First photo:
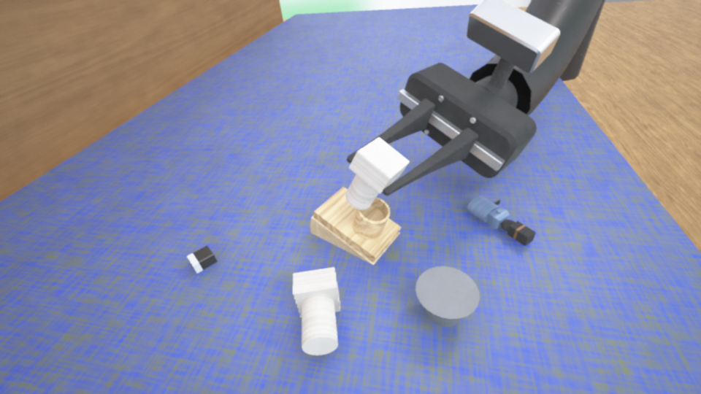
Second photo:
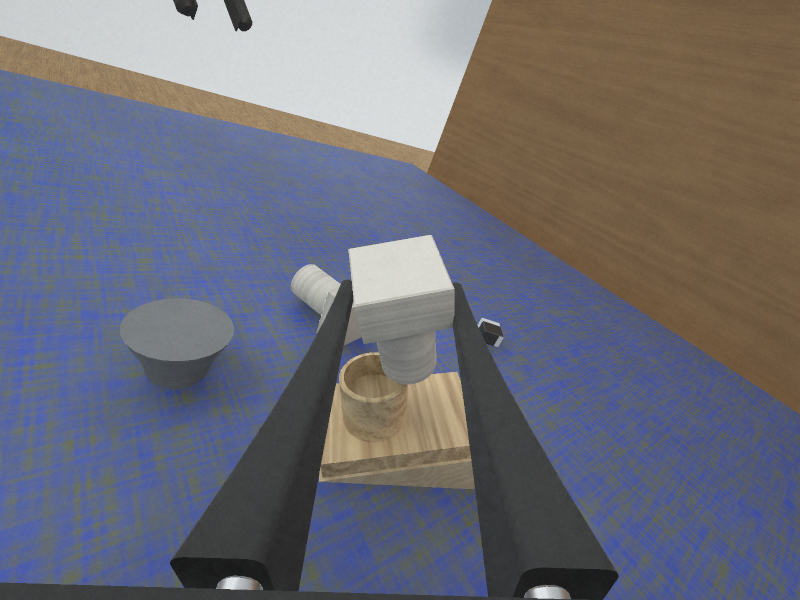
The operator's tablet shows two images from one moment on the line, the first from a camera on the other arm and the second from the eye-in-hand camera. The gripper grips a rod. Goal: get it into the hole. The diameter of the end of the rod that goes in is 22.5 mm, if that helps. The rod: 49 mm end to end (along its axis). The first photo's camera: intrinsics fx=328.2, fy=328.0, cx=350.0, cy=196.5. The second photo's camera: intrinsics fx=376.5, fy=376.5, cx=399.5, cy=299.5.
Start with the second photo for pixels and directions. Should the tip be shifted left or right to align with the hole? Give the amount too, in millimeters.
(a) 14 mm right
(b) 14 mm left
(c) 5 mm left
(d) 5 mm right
b
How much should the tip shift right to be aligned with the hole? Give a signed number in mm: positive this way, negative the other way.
-14
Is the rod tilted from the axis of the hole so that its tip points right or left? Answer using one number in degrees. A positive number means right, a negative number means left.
6.7
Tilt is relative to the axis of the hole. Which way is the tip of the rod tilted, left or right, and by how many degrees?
Right, 6.7 degrees
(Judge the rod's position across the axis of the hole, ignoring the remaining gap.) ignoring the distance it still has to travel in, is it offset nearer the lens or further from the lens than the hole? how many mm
further from the lens, 5 mm
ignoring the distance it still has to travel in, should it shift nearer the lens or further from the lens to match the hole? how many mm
nearer the lens, 5 mm
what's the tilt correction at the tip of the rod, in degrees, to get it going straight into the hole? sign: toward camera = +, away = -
+9.2°
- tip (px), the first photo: (358, 198)
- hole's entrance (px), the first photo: (373, 209)
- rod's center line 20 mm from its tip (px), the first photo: (368, 182)
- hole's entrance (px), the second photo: (373, 374)
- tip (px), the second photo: (408, 361)
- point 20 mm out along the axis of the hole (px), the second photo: (372, 336)
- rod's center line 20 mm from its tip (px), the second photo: (404, 327)
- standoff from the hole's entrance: 3 mm
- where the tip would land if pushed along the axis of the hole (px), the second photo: (408, 366)
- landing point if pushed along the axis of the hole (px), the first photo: (357, 201)
